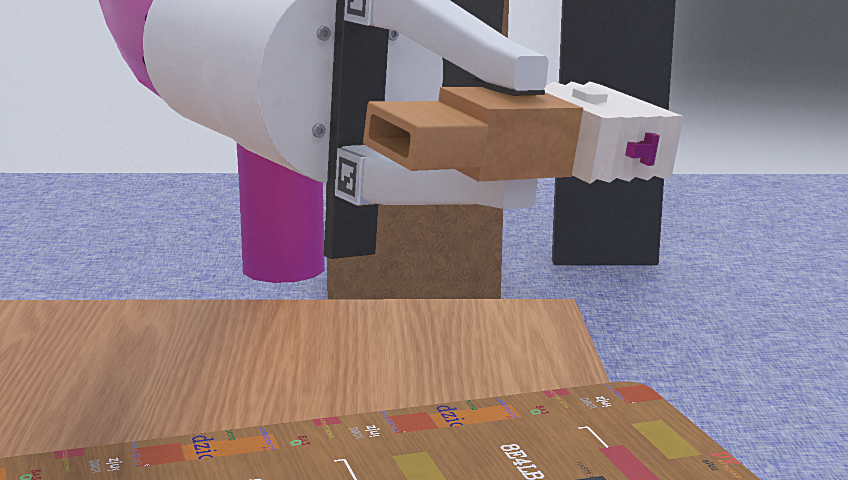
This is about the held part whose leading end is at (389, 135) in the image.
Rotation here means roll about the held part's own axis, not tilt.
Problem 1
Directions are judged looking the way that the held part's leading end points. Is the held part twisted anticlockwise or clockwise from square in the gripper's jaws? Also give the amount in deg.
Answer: anticlockwise, 5 degrees
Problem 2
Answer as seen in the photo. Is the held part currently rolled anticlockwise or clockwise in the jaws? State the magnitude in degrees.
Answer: clockwise, 5 degrees
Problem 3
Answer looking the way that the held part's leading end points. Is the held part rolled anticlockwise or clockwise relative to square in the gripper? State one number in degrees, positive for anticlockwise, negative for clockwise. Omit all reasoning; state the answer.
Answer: 5
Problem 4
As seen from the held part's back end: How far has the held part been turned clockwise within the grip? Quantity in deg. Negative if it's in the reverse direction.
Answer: -5
